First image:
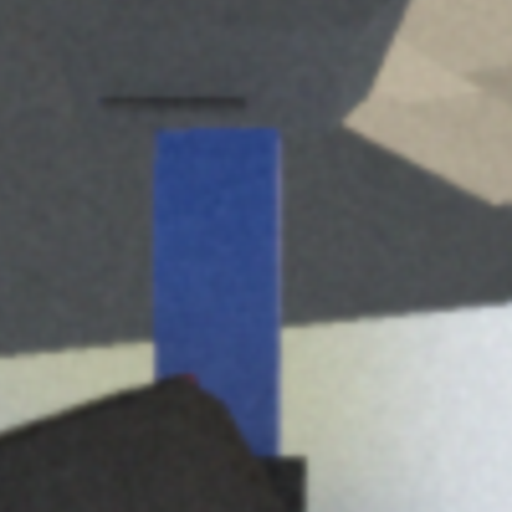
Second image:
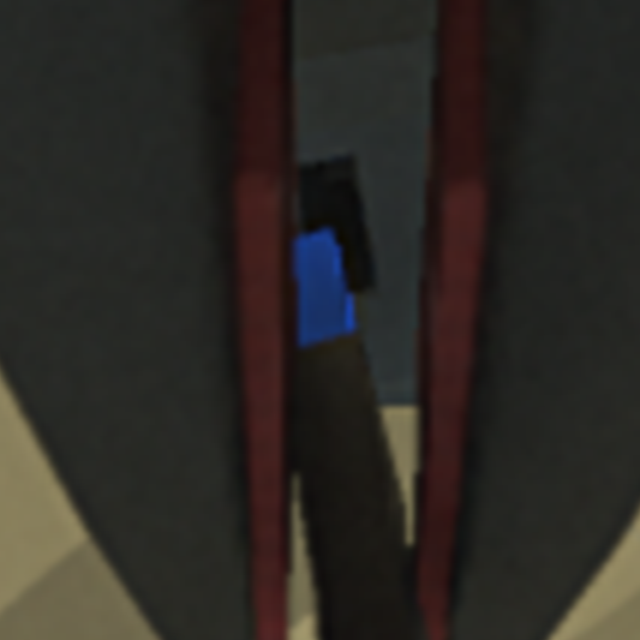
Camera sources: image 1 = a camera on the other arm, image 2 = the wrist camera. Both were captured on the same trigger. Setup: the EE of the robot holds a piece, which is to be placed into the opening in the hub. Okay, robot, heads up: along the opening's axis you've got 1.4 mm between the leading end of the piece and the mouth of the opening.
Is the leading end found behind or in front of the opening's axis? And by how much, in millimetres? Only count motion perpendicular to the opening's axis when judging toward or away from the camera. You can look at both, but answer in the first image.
Behind, 1 mm
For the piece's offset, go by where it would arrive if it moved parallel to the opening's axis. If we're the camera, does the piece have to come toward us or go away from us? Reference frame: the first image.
toward us
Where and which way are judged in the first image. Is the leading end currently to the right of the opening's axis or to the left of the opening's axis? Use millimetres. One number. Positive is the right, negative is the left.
2
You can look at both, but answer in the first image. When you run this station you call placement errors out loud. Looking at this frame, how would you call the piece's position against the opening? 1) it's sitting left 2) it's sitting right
2
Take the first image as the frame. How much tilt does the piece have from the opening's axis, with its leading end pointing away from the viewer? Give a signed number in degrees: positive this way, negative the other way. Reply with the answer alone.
5.2
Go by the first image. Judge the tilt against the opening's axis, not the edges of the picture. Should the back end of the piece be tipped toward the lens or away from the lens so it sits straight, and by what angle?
Away from the lens, 5.2°
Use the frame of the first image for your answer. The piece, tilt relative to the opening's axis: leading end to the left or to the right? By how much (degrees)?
Right, 0.3 degrees
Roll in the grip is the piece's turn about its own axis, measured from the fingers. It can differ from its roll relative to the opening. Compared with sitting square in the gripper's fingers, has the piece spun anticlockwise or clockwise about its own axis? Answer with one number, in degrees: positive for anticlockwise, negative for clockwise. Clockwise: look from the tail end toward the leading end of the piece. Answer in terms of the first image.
15.9
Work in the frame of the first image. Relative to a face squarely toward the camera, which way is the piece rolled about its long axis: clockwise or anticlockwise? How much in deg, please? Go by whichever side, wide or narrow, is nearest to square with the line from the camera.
Anticlockwise, 3.6 degrees
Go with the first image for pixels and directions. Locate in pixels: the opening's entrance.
(171, 102)
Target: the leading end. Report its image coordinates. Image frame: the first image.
(218, 134)
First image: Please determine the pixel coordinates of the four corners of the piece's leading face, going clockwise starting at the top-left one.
(155, 129), (279, 127), (281, 140), (159, 141)
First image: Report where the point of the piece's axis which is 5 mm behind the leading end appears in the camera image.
(218, 236)
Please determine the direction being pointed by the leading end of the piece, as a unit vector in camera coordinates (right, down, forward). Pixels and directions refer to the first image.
[0.00, -0.99, 0.17]
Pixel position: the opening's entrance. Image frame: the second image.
(334, 231)
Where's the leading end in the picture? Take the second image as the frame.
(323, 292)
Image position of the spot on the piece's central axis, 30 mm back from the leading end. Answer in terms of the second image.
(368, 587)
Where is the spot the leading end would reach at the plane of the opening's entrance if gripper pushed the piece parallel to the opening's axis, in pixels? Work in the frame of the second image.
(324, 280)
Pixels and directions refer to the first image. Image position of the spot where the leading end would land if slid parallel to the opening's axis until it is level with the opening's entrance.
(218, 106)
